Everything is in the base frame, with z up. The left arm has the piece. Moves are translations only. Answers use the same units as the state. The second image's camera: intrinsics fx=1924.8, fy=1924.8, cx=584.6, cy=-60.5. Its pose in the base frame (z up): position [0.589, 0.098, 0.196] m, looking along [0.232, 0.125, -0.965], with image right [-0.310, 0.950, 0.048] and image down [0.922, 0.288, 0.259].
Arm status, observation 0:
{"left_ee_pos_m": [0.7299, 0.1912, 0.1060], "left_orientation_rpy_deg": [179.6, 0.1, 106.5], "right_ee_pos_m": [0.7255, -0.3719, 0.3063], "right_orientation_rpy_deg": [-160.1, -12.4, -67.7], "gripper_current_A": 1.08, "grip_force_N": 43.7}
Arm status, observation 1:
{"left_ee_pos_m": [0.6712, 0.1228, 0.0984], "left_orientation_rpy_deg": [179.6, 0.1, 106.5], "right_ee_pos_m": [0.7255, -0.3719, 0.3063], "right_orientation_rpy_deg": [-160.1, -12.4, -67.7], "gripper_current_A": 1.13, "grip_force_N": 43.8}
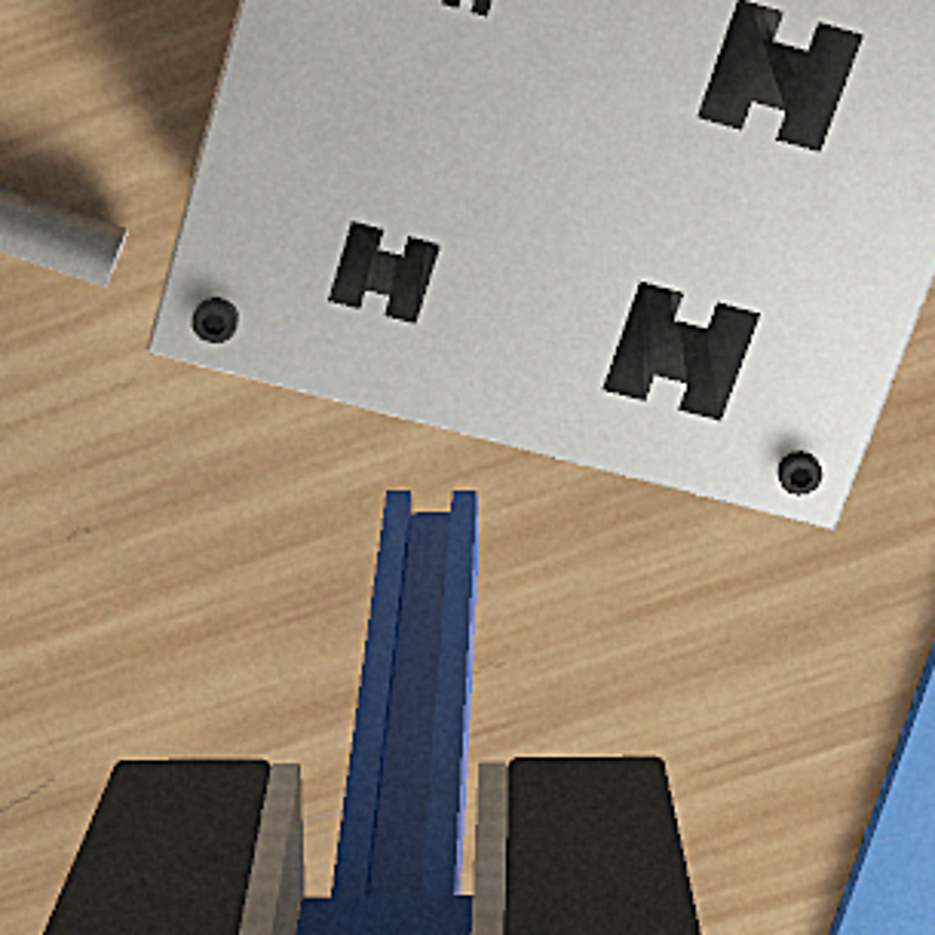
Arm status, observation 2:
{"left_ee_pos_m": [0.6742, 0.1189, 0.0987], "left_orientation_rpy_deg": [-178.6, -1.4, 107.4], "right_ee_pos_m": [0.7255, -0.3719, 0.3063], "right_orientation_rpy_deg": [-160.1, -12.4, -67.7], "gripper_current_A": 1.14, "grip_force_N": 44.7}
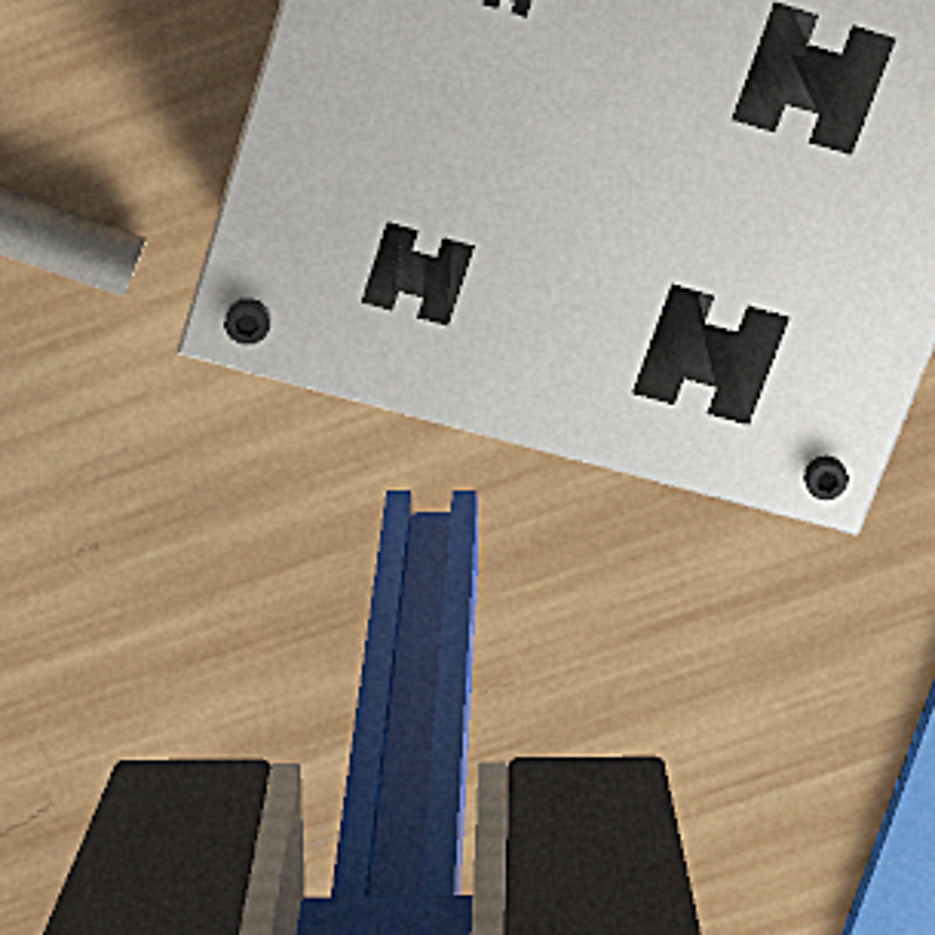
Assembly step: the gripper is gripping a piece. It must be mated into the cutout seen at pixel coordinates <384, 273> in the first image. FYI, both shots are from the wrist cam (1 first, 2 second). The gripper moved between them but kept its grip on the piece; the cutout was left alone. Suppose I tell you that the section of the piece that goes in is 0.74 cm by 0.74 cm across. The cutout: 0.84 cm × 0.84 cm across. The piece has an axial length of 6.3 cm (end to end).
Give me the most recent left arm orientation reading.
[-178.6, -1.4, 107.4]
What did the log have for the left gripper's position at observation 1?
[0.6712, 0.1228, 0.0984]
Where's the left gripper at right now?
[0.6742, 0.1189, 0.0987]
